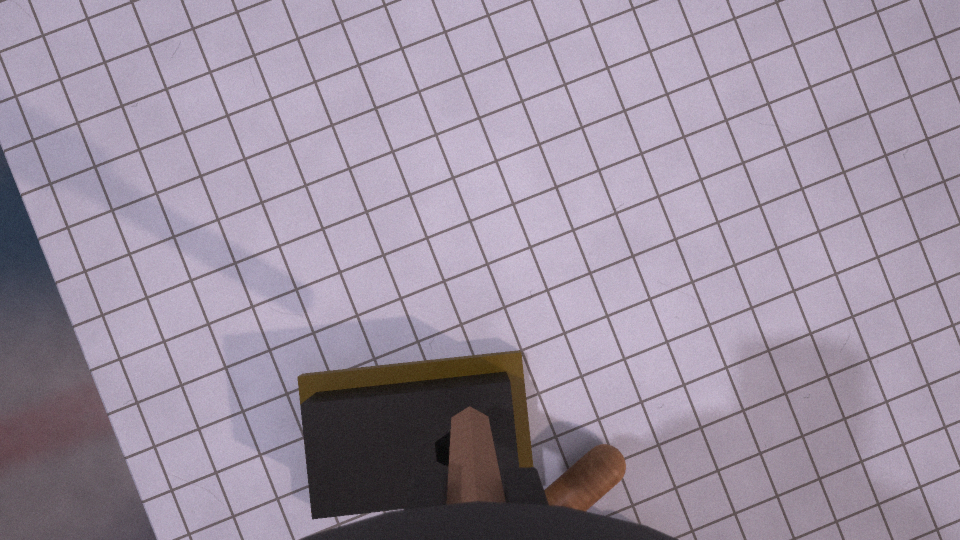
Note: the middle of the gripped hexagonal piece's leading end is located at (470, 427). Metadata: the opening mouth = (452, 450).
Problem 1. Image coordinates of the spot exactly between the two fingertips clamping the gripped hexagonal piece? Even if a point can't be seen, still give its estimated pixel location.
(476, 499)

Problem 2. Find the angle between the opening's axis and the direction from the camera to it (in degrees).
17

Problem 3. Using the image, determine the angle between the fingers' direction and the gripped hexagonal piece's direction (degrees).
1

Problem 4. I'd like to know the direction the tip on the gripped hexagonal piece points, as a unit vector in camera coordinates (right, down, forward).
[-0.04, 0.01, 1.00]

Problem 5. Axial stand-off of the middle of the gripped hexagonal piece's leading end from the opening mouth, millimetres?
26.7 mm

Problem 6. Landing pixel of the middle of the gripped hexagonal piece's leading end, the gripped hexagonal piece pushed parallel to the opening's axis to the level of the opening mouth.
(469, 410)

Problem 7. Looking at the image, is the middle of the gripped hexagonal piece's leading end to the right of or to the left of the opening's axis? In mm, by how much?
6.6 mm right

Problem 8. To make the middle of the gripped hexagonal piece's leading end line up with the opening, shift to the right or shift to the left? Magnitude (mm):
6.6 mm left

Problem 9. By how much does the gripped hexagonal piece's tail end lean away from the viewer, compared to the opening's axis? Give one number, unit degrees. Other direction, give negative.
0

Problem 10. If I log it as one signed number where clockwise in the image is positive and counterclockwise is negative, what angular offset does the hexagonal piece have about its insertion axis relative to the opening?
5°

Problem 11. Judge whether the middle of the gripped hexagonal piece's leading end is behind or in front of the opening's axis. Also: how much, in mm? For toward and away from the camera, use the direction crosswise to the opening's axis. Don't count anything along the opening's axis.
16.8 mm in front

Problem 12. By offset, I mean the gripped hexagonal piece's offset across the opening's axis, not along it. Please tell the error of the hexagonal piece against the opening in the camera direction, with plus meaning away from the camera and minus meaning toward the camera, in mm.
-16.8 mm
